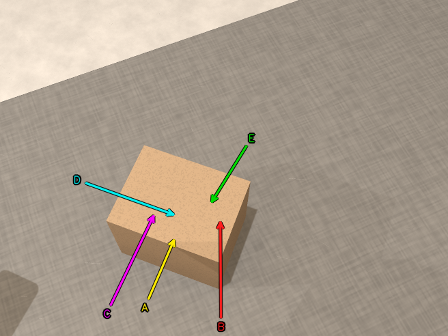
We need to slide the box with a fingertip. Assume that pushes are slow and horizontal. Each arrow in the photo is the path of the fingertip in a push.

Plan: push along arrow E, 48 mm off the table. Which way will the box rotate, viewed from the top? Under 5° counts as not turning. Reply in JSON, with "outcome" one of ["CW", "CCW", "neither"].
{"outcome": "CW"}
